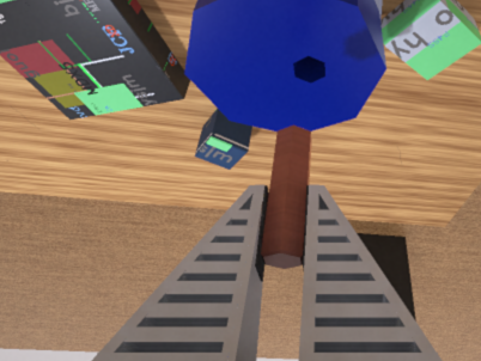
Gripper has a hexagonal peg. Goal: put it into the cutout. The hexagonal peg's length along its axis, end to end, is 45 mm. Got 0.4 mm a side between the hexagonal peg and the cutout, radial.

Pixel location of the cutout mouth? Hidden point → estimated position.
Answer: (309, 69)
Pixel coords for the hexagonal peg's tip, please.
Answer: (294, 135)
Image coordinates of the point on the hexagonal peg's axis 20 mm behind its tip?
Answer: (290, 184)
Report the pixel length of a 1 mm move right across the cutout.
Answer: 2.6
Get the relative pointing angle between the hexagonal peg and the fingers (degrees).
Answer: 2
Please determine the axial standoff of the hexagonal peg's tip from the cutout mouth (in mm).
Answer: 31
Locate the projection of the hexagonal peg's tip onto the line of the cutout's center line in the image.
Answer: (306, 128)
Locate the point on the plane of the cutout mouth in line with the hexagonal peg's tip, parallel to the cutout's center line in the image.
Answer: (299, 77)
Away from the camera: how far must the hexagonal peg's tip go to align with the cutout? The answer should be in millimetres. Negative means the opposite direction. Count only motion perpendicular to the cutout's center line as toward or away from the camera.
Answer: -4
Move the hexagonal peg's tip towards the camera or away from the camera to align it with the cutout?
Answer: towards
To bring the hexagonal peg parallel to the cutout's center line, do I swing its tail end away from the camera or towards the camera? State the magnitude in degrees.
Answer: 1° towards
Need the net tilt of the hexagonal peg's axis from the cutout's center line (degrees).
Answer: 2
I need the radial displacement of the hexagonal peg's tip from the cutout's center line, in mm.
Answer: 6
